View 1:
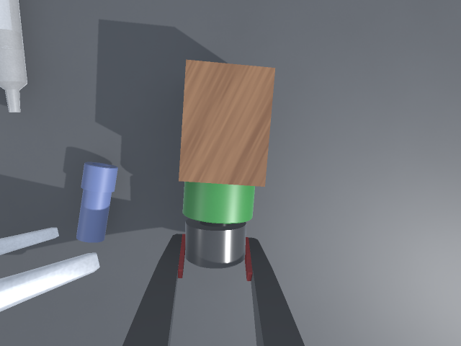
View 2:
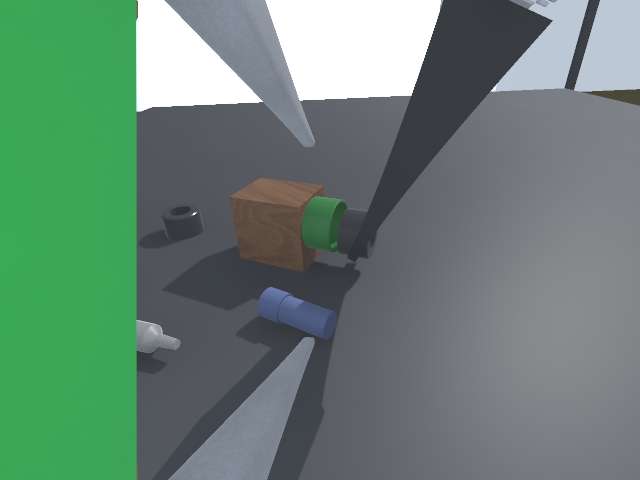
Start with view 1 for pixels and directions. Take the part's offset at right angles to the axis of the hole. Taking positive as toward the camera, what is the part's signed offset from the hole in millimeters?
-2 mm
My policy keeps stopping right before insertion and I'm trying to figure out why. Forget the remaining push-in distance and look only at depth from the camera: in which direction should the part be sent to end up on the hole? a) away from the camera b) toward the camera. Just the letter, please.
b
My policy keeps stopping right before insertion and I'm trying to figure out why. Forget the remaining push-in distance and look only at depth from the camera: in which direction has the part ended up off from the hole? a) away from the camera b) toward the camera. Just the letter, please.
a
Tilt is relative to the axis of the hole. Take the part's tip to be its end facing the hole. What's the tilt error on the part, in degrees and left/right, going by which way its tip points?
3° left
